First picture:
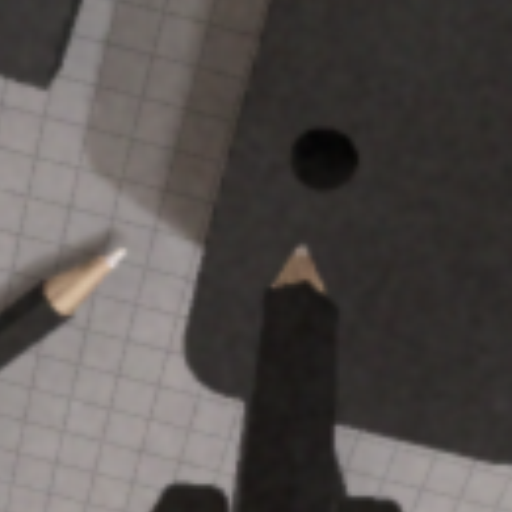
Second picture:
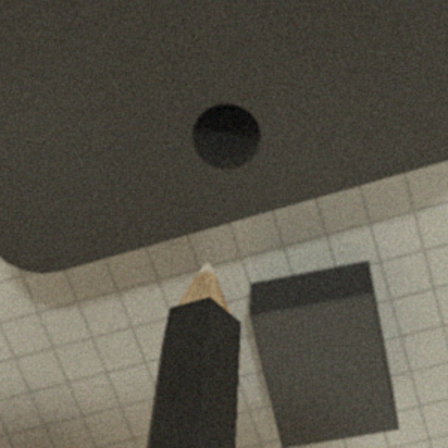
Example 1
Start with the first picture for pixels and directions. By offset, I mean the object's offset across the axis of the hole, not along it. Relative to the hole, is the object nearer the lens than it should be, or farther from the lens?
Nearer
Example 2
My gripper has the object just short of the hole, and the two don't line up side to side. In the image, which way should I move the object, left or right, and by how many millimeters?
Right, 2.4 mm
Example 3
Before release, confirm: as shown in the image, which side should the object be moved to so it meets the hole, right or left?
Right
